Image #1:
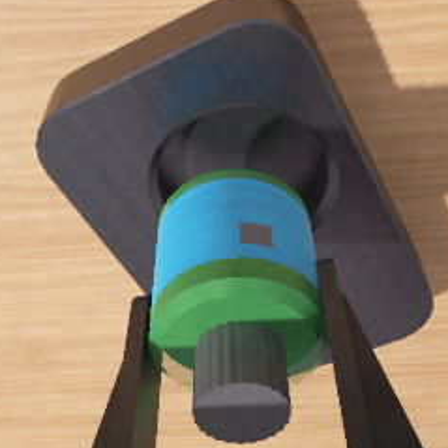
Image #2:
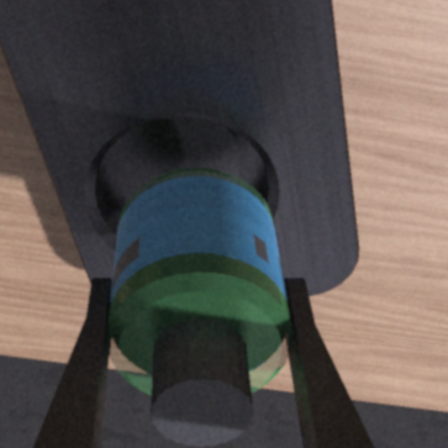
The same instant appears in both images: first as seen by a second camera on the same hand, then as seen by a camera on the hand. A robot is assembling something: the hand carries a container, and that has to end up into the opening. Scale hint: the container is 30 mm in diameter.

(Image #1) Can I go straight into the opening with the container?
Yes. It's lined up and straight, so push it straight in.

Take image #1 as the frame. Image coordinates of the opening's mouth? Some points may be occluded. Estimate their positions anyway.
[243, 186]

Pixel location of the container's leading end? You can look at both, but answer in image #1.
[233, 224]

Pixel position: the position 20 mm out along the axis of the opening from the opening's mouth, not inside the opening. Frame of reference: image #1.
[247, 249]

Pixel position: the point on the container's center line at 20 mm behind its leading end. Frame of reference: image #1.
[236, 295]

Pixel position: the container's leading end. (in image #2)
[195, 226]

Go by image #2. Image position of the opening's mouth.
[181, 198]

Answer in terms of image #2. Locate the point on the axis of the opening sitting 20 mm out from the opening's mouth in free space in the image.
[182, 260]

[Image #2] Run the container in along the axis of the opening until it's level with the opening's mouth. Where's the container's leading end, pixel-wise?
[194, 195]

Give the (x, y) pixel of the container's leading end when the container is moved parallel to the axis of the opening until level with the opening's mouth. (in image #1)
[232, 192]

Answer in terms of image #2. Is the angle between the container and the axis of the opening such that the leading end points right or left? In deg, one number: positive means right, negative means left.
0.0
